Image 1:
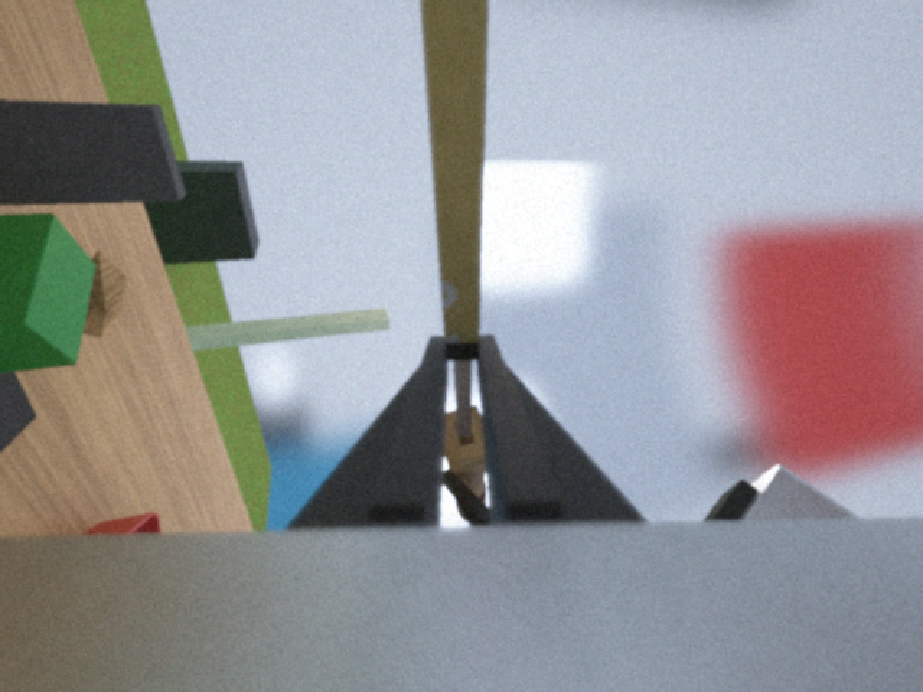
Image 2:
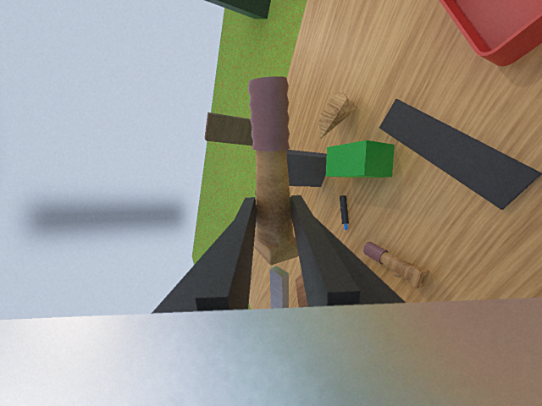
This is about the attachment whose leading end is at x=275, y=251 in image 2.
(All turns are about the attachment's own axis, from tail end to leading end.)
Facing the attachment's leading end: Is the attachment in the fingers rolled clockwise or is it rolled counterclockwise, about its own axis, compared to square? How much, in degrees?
26.4° clockwise
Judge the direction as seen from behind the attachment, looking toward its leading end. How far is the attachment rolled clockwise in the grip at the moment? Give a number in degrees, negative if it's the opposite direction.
-26.4
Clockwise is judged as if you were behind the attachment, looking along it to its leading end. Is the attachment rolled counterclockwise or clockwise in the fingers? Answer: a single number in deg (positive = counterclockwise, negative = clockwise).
26.4
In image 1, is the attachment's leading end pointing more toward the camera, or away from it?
Toward
